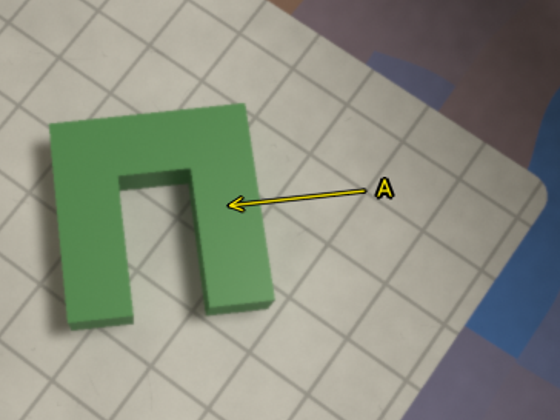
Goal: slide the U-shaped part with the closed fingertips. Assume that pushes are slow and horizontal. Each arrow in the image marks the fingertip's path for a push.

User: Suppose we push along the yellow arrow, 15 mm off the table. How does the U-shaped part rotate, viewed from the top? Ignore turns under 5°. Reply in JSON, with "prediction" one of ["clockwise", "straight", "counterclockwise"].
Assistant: {"prediction": "straight"}
